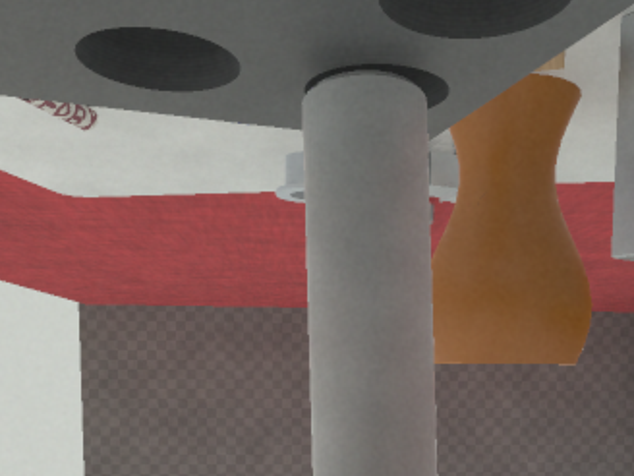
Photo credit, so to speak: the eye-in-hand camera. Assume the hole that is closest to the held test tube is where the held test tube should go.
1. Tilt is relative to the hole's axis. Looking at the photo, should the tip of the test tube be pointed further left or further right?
It should be pointed further right.
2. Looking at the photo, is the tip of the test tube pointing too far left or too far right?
It's pointing too far left.
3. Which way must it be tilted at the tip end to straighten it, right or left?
right
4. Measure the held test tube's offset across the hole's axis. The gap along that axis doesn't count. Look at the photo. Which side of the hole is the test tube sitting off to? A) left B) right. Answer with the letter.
A
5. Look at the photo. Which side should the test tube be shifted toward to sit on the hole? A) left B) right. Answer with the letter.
B
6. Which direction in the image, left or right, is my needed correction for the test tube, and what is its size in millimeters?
Right, 1.8 mm
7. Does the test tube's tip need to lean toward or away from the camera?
It needs to lean toward the camera.
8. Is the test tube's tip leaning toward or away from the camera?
It's leaning away from the camera.
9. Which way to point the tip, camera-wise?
Toward the camera.
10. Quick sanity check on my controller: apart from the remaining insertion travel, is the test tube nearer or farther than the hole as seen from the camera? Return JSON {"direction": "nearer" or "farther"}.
{"direction": "nearer"}
